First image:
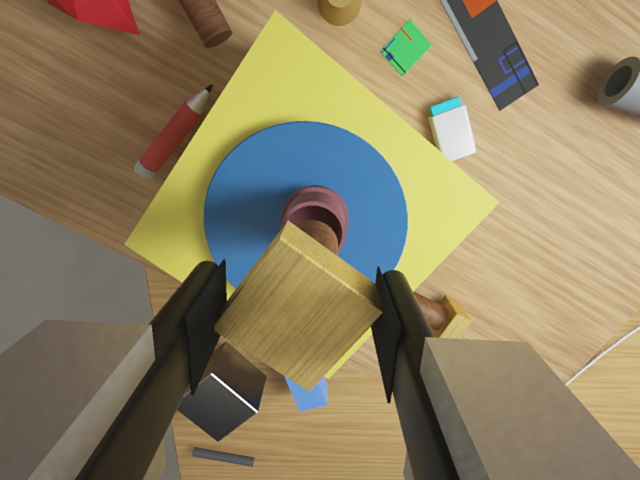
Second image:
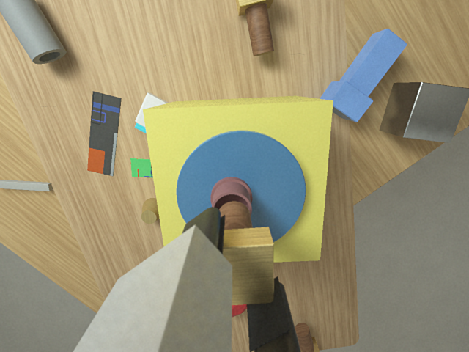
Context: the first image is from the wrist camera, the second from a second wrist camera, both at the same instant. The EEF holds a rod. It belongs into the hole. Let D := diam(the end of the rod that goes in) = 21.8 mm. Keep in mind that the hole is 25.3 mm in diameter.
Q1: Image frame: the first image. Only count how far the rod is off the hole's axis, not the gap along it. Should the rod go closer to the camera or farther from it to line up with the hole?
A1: Closer
